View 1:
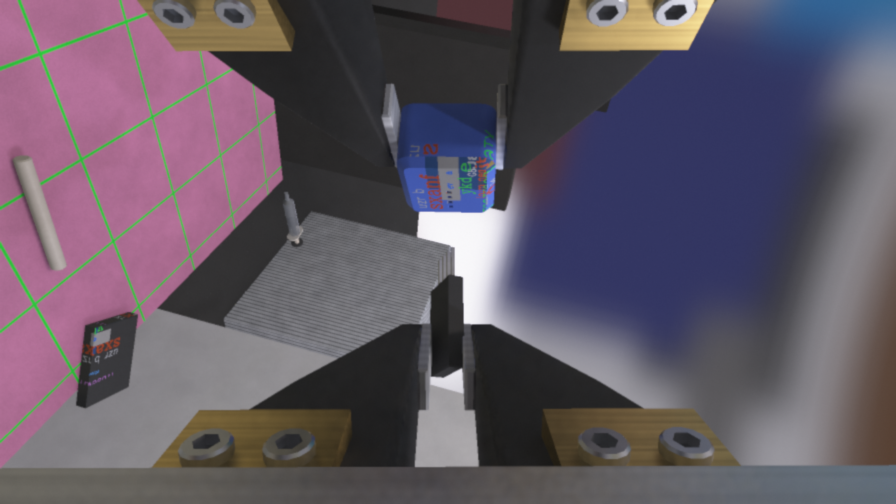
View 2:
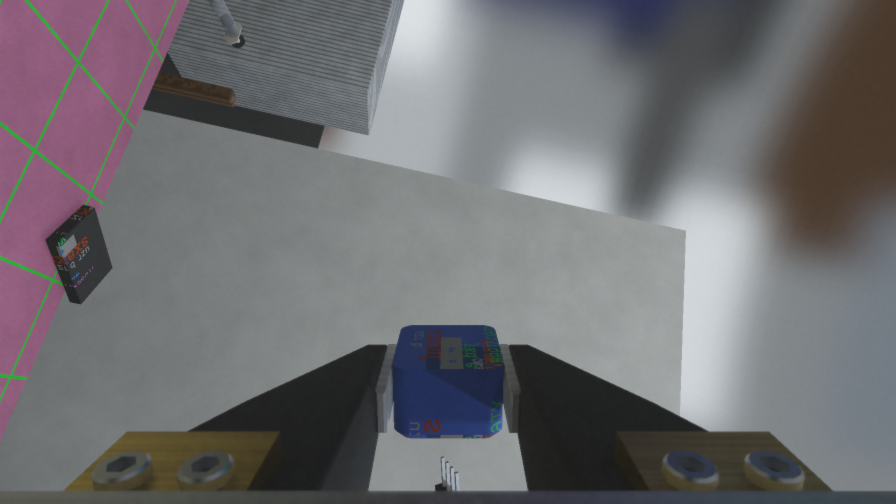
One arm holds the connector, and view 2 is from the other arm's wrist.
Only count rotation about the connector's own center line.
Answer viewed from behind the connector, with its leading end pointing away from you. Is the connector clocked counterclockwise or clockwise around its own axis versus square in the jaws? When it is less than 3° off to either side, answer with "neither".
Clockwise
